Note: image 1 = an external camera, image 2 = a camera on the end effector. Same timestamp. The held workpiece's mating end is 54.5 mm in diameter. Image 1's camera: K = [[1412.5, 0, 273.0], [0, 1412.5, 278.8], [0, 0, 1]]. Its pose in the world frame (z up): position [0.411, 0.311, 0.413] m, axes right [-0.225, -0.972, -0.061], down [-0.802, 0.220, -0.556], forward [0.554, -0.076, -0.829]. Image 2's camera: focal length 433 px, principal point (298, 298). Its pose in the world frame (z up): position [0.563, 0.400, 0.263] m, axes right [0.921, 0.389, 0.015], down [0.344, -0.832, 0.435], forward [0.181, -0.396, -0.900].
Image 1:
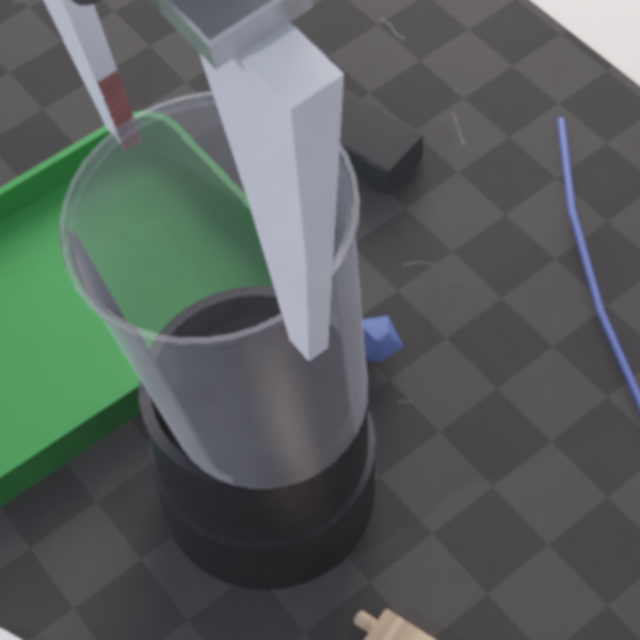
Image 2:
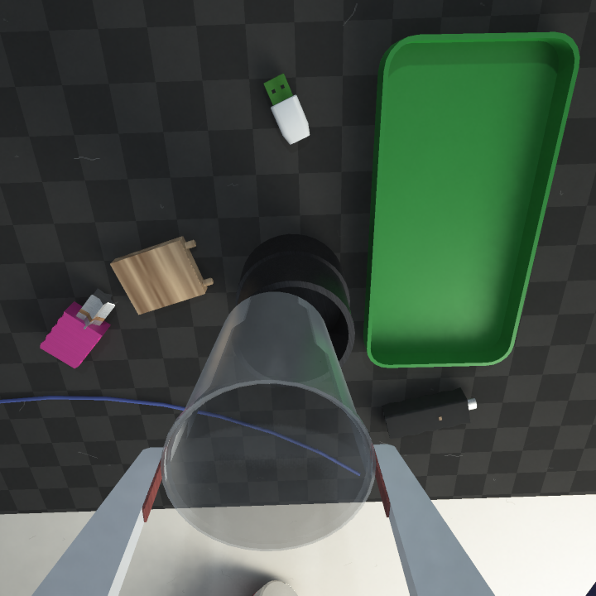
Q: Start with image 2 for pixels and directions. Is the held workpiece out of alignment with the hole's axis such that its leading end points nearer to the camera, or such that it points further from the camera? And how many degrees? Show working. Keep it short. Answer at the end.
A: Leading end at (274, 342)
50 mm back along its center line: (272, 397)
If it were straight, that would be at (270, 407)
The difference has a component of 9.1 px nearer to the camera
At about 1.98 px/mm, that's 9.1 / 1.98 = 4.6 mm
Its back end leans asin(4.6 / 50) = 5° that way, so its leading end points further from the camera
So: further, 5°
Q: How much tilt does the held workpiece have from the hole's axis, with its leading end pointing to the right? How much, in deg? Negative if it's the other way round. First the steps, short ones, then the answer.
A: Leading end at (274, 342)
50 mm back along its center line: (272, 397)
If it were straight, that would be at (270, 407)
The difference has a component of 1.6 px to the right
At about 2.49 px/mm, that's 1.6 / 2.49 = 0.6 mm
Its back end leans asin(0.6 / 50) = 1° that way, so its leading end points to the left
So: -1
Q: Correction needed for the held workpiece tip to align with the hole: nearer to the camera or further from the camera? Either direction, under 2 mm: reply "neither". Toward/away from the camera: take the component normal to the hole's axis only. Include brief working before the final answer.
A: Image 2: leading end at (274, 342), hole at (293, 337)
Image 1: leading end at (268, 396), hole at (252, 381)
Let g be the gap along the axis, d the offset away from image 2's camera, and s the offset to the right in image 2
s ≈ -9.3 mm
In image 2 it looks 2.3 mm out along the axis: 0.52 g + 0.86 d + 0.03 s = 2.3
In image 1 it looks 3.7 mm across the axis (right is positive): 0.9 d - 0.44 s = 3.7
Solving: g = 5.7 mm, d = -0.4 mm
So: neither
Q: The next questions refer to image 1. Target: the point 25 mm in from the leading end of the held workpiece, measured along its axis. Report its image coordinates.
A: (254, 353)
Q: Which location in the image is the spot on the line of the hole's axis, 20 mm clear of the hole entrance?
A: (247, 344)
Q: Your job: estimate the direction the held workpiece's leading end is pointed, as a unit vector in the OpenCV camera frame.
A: [0.14, 0.52, 0.84]
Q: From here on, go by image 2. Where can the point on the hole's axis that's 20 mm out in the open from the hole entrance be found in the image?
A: (293, 359)
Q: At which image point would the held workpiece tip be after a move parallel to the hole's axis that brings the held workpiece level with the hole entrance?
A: (275, 336)
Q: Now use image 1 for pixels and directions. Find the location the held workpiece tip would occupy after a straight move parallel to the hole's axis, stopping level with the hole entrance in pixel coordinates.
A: (269, 406)
